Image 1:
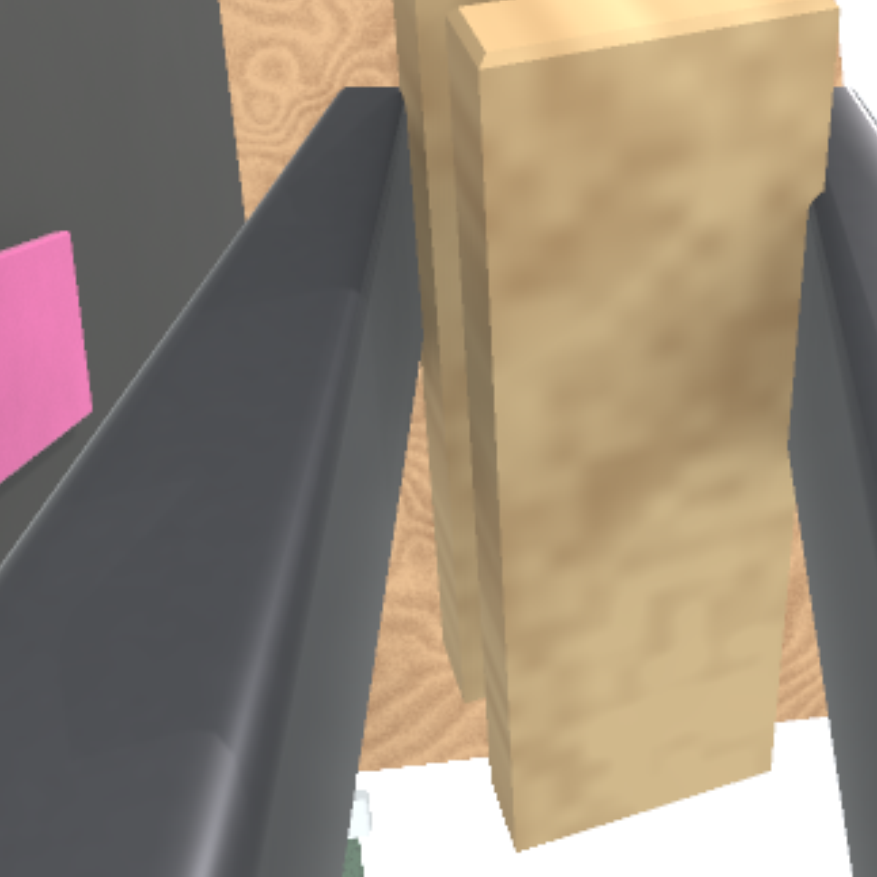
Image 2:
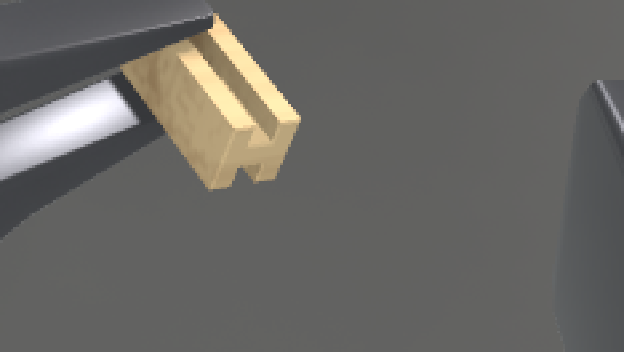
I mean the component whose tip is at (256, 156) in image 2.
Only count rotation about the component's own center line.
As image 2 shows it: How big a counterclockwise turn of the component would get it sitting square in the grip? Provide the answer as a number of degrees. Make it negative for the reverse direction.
20

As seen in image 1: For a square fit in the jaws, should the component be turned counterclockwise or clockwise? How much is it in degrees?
20 degrees clockwise

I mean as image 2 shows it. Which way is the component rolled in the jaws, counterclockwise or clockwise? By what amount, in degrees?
20 degrees clockwise

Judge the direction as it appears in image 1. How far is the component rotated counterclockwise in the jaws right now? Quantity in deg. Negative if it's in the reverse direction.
20
